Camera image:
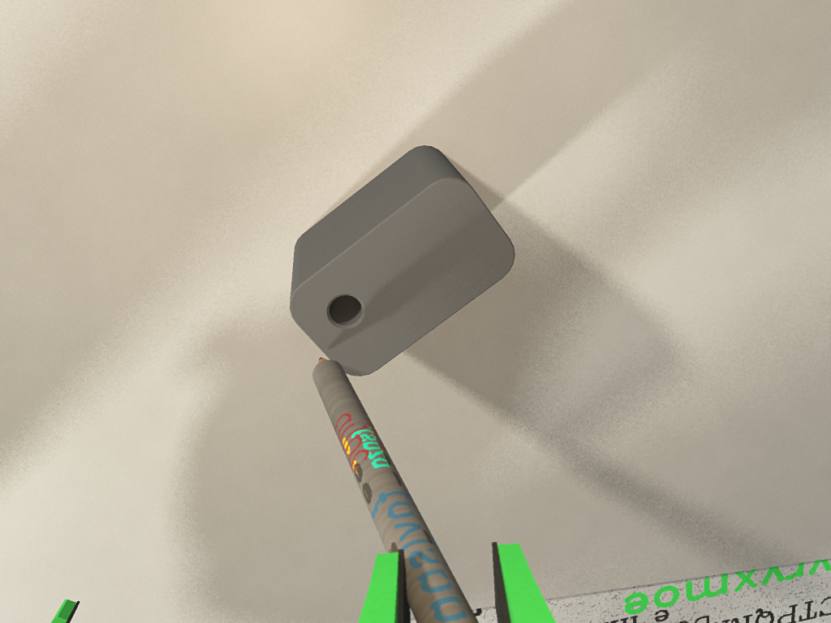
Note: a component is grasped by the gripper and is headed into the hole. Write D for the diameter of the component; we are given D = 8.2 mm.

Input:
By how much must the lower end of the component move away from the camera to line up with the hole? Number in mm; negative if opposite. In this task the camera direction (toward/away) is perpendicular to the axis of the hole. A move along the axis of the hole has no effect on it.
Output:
-12.7

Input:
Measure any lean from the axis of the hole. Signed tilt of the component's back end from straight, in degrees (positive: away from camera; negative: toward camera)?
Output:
-3°

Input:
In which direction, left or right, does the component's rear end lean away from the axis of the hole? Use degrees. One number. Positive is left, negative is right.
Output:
-10

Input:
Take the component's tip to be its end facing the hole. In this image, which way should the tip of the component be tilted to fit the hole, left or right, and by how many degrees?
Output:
Right, 10 degrees

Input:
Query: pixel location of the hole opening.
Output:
[345, 311]

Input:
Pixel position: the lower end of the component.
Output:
[320, 358]

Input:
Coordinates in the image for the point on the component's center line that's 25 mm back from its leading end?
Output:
[339, 398]

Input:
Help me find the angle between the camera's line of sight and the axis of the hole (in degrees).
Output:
23

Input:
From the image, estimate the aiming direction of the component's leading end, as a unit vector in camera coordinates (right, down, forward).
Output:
[-0.30, -0.32, 0.90]

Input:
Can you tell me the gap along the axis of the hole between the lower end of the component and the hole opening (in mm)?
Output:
2.0

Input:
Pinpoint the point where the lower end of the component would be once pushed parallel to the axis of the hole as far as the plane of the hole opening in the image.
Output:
[320, 355]
